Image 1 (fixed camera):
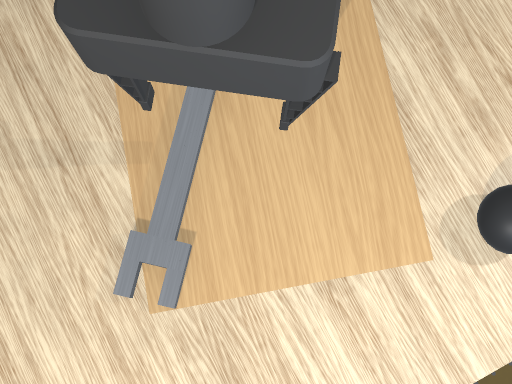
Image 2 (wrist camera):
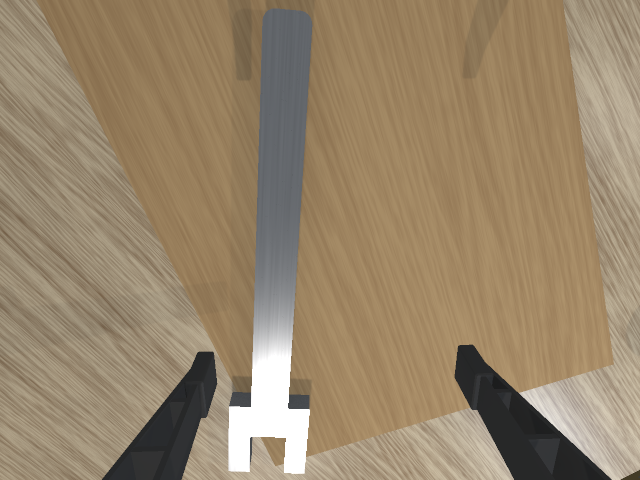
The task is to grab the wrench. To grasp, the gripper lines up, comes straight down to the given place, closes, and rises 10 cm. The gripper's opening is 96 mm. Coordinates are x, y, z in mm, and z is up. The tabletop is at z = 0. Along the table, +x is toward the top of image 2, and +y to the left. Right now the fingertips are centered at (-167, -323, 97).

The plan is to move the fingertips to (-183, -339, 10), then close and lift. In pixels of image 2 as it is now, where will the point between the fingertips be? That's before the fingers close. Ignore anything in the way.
(353, 300)

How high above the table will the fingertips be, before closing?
10 mm

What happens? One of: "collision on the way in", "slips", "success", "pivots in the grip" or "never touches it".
collision on the way in
